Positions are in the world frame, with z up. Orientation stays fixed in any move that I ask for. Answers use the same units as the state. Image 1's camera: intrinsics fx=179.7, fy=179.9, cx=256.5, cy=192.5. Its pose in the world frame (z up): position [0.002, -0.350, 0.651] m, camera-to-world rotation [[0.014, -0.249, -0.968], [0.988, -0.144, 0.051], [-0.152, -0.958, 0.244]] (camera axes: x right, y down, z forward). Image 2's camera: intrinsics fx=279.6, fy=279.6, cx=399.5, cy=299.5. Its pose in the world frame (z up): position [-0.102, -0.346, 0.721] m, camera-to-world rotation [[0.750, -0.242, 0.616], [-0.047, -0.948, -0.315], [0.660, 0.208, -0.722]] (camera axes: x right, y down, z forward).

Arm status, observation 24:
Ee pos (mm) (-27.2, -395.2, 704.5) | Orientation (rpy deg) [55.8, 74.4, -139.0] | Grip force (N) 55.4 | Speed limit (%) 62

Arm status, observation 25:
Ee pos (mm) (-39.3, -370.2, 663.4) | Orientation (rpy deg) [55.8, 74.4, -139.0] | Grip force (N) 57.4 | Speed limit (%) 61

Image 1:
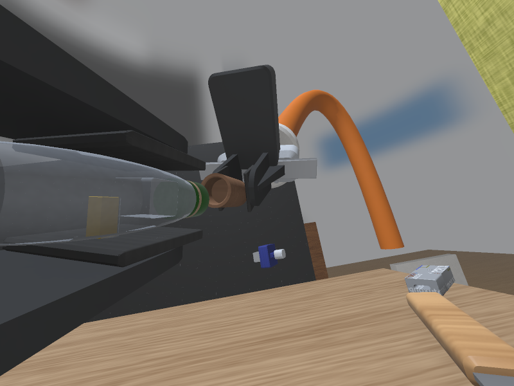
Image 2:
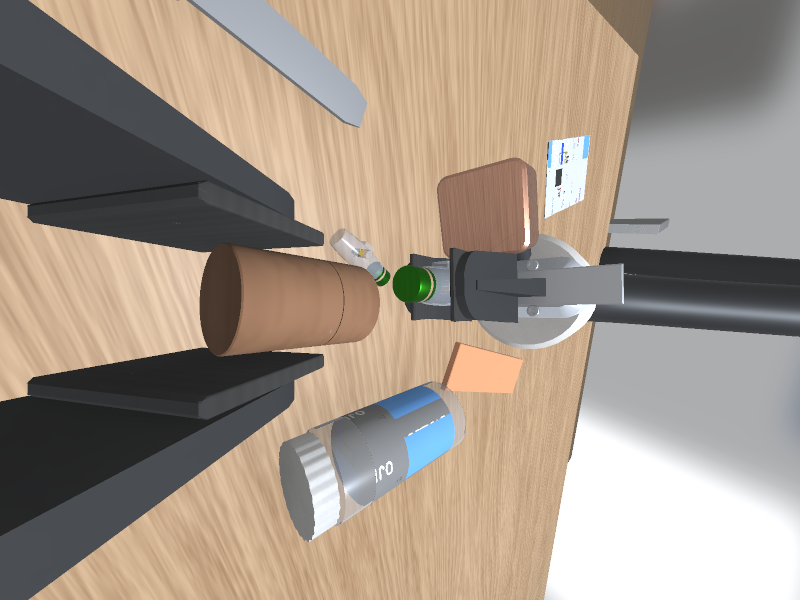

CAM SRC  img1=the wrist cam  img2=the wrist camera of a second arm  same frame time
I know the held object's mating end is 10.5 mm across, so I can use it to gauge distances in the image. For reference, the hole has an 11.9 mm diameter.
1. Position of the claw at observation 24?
(-27.2, -395.2, 704.5)
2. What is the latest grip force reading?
57.4 N
